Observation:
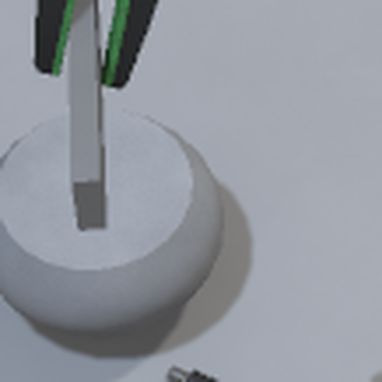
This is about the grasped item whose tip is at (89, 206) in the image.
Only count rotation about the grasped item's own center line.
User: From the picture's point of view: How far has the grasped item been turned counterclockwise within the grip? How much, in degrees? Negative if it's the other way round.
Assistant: 23.1
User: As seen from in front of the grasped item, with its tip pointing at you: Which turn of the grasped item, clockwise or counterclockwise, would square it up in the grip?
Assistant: Clockwise
